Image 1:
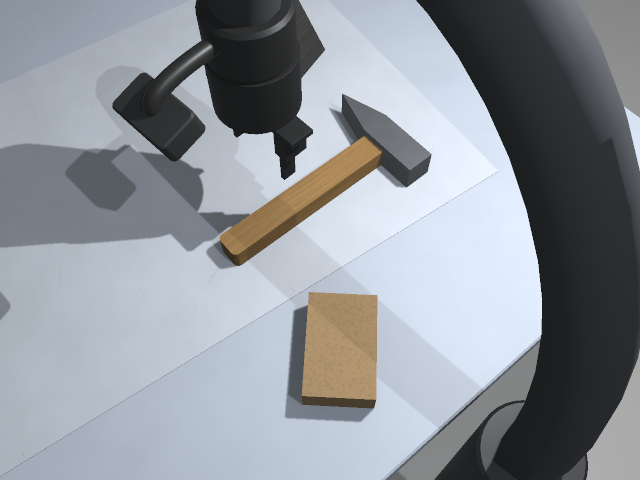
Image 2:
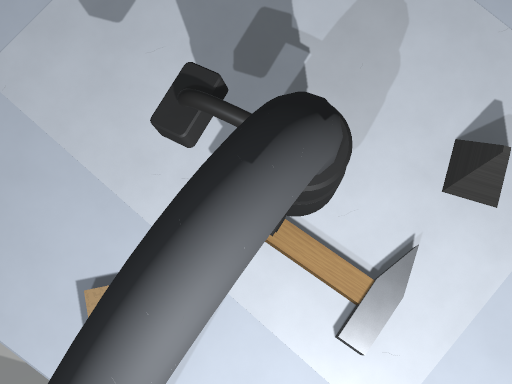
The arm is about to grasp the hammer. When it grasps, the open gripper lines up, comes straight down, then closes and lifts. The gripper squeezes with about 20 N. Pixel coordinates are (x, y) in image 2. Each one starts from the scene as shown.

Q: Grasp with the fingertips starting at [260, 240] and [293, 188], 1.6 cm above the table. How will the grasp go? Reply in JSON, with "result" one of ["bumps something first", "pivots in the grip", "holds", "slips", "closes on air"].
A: {"result": "pivots in the grip"}

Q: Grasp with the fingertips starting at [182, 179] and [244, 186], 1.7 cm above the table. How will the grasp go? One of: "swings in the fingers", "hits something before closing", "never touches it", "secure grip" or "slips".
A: hits something before closing
